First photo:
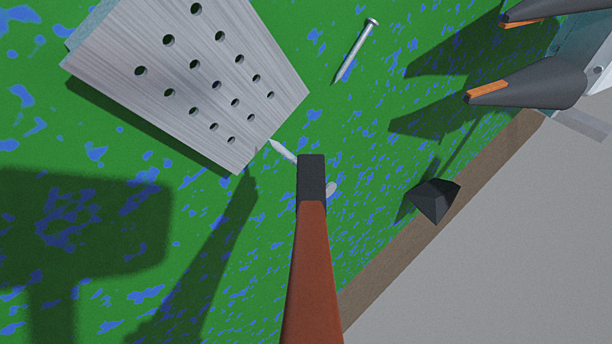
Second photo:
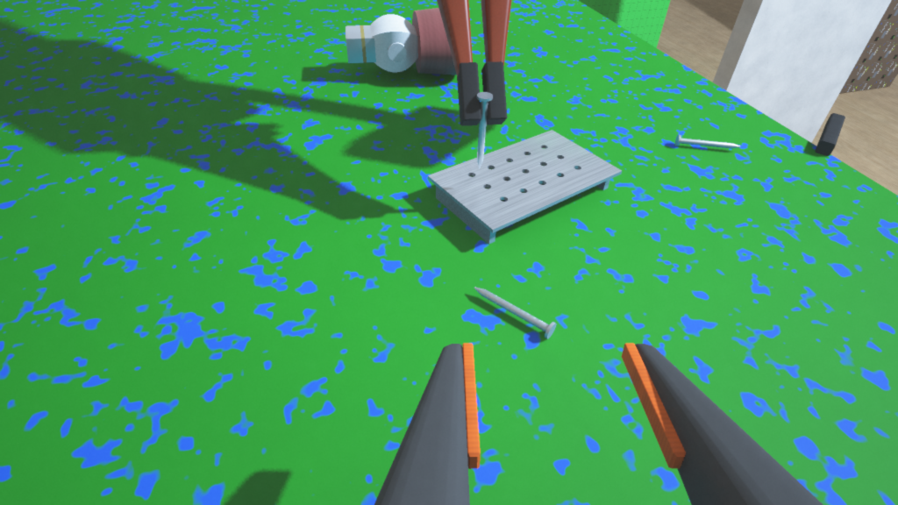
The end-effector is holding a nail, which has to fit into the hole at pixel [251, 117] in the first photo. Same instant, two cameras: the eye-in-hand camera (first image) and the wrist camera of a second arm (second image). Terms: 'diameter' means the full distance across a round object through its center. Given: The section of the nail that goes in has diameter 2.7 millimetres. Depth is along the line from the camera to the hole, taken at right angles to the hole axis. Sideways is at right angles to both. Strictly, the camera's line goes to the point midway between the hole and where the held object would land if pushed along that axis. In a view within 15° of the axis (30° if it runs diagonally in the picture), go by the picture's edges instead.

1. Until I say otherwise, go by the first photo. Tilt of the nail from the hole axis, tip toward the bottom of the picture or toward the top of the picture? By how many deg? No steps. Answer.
0 deg
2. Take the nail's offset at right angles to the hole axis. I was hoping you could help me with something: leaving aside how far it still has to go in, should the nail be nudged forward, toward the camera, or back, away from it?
forward
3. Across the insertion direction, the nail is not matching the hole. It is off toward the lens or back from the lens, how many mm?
Back from the lens, 3.8 mm.
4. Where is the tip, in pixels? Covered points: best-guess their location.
[268, 139]
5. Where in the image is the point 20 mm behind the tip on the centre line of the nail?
[305, 169]
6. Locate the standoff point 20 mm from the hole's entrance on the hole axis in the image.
[285, 146]
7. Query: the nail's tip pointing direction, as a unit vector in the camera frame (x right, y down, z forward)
[-0.66, -0.56, 0.49]
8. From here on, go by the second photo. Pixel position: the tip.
[479, 168]
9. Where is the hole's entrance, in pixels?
[487, 186]
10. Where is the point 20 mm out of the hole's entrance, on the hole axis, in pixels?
[491, 145]
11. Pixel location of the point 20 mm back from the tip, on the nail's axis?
[482, 124]
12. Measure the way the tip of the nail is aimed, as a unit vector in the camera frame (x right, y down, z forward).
[-0.02, 0.74, 0.67]
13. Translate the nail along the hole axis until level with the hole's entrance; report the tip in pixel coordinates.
[477, 187]
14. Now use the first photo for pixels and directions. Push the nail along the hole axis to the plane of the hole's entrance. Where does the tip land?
[253, 125]
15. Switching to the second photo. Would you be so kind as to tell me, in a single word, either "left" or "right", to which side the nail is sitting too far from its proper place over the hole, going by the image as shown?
left
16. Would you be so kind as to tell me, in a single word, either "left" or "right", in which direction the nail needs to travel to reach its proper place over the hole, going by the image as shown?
right
